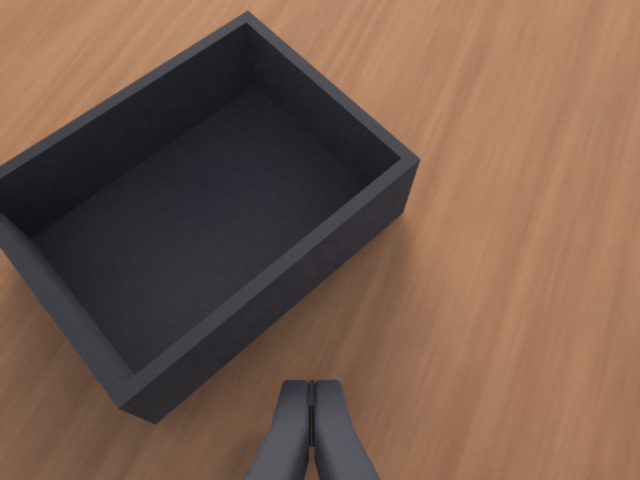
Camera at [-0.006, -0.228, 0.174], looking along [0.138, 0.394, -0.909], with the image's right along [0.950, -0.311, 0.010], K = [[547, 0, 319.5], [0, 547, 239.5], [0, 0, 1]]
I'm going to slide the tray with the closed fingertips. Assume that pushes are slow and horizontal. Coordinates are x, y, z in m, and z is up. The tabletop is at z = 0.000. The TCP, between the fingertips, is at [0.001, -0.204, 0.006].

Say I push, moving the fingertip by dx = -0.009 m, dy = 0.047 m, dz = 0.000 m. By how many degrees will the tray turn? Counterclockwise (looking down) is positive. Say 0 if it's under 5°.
0
